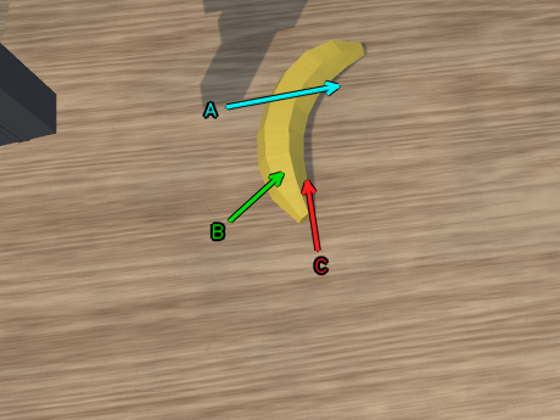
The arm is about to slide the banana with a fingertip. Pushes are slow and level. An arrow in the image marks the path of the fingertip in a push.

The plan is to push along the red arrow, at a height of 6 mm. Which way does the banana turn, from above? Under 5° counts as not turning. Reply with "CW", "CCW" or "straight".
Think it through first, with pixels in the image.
The push goes from (317, 249) to (307, 182).
In the image, it goes mostly up.
The center of mass is at (297, 113). Projected to the push's height, it's at (299, 117).
The push's line passes through the center of mass.
Pushing up, through the center of mass, slides it with almost no turn.
Answer: straight
